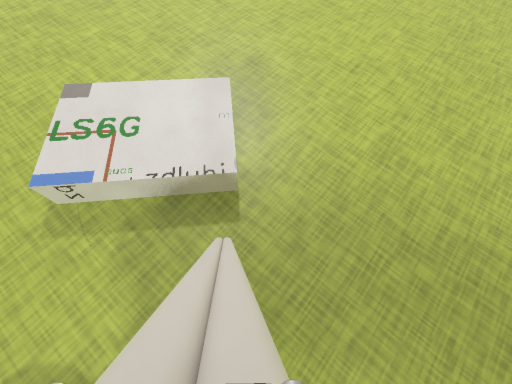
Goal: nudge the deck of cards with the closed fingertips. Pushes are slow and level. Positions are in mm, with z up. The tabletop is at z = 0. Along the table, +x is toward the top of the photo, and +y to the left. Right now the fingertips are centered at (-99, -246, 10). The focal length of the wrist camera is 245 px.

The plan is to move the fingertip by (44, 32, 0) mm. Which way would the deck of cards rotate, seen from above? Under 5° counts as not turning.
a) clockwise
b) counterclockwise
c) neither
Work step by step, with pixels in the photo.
The push goes from (223, 251) to (165, 163).
In the photo, it goes mostly up.
The center of mass is at (149, 135).
The push's line passes through the center of mass.
Pushing up, through the center of mass, slides it with almost no turn.
Answer: c
